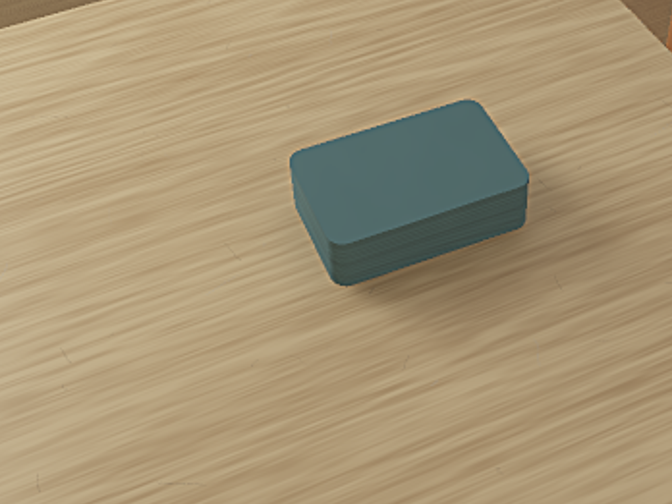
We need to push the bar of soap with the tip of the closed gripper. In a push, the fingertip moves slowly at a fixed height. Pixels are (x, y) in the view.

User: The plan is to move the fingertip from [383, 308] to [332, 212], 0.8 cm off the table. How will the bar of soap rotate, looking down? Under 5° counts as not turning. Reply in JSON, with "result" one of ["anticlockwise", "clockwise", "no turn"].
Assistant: {"result": "clockwise"}
